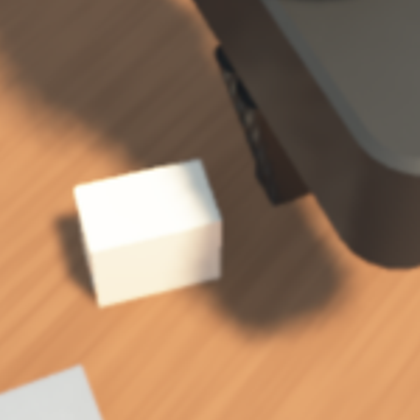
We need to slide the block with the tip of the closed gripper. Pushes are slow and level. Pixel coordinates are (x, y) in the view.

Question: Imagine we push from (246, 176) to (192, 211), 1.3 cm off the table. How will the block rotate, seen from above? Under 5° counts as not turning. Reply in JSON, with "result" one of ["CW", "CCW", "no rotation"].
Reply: {"result": "no rotation"}
